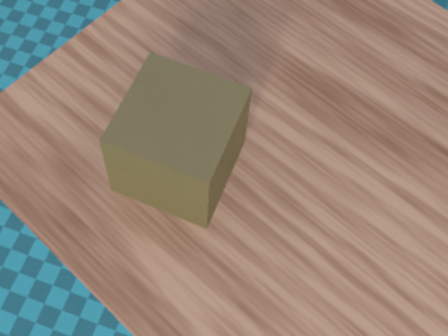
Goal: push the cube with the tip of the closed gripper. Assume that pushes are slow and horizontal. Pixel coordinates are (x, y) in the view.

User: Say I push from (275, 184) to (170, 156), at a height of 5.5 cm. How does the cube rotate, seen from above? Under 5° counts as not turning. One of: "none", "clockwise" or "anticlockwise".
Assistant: clockwise
